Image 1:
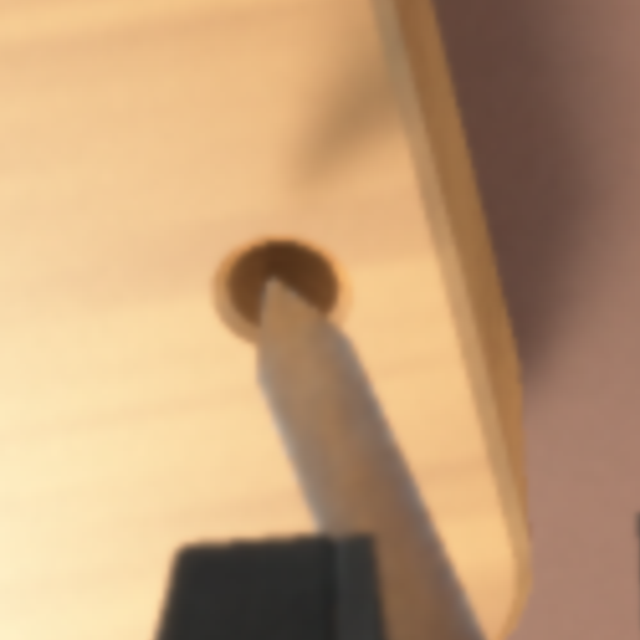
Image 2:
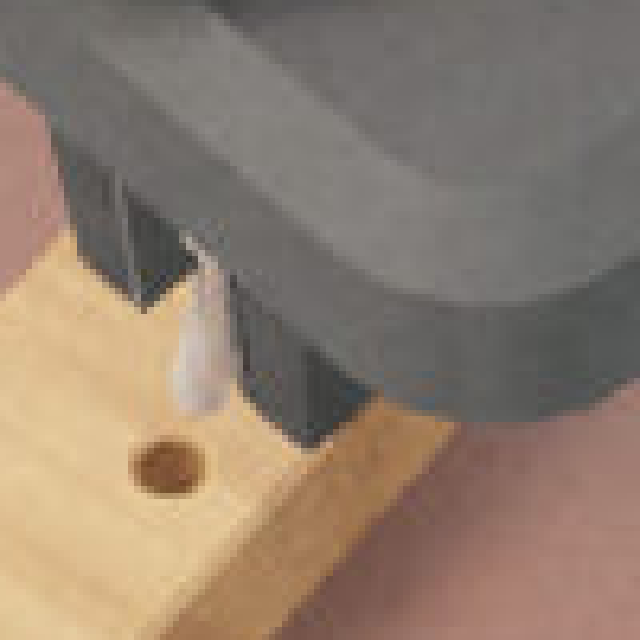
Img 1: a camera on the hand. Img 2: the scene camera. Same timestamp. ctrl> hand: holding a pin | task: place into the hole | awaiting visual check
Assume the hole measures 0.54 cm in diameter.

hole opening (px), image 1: [282, 294]
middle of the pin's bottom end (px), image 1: [272, 285]
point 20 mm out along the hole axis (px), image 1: [264, 543]
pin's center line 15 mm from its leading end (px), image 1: [348, 464]
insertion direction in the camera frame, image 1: [-0.16, -0.58, 0.80]
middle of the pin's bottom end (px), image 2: [194, 417]
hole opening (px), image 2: [172, 462]
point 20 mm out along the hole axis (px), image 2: [149, 327]
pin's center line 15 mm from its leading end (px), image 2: [210, 349]
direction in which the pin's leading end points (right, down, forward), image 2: [-0.18, 0.29, 0.94]
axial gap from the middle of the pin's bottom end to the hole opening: 4 mm
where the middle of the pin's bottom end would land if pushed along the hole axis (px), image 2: [198, 440]
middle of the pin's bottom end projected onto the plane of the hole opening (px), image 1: [275, 246]
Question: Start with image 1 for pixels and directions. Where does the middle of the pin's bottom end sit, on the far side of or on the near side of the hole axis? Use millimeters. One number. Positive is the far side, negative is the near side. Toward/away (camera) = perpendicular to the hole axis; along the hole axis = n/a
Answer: -3
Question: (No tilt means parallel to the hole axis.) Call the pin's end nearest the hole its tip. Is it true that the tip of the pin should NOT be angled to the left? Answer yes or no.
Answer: yes
